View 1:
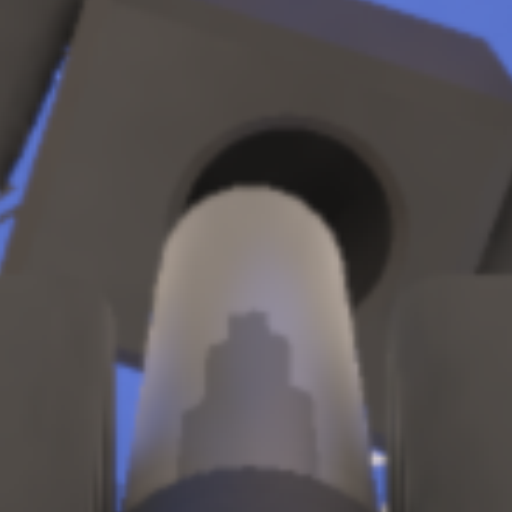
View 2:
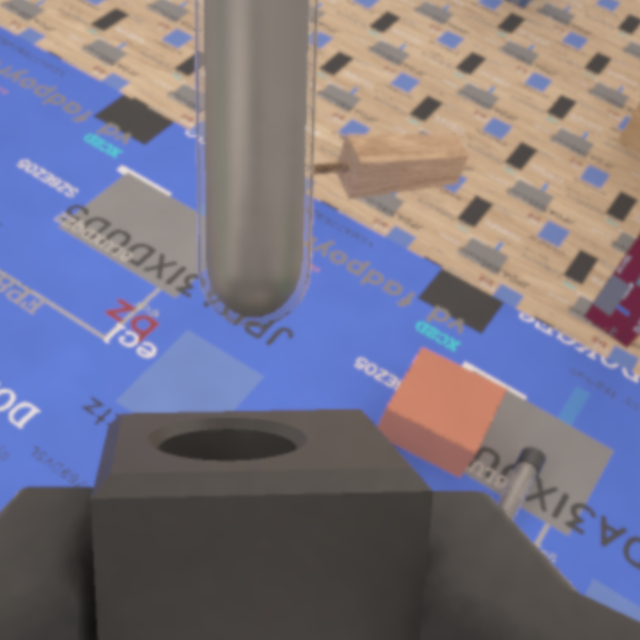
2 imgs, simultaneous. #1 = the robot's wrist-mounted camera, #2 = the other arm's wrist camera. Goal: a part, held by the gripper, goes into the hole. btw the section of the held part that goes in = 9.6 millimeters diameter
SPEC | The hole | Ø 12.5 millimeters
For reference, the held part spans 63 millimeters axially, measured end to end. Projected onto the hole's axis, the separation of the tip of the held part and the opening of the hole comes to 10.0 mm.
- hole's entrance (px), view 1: (286, 235)
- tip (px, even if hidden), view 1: (250, 258)
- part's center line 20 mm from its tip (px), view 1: (250, 357)
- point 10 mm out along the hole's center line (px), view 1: (289, 275)
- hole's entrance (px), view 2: (227, 437)
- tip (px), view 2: (253, 325)
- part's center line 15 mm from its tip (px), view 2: (255, 139)
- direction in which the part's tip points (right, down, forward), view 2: [0.01, 0.95, 0.31]
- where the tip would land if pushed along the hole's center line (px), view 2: (252, 437)
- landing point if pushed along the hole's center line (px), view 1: (251, 219)

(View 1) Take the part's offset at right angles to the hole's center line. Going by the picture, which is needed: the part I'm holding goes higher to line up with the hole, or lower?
lower

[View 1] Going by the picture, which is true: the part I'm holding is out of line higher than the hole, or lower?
higher
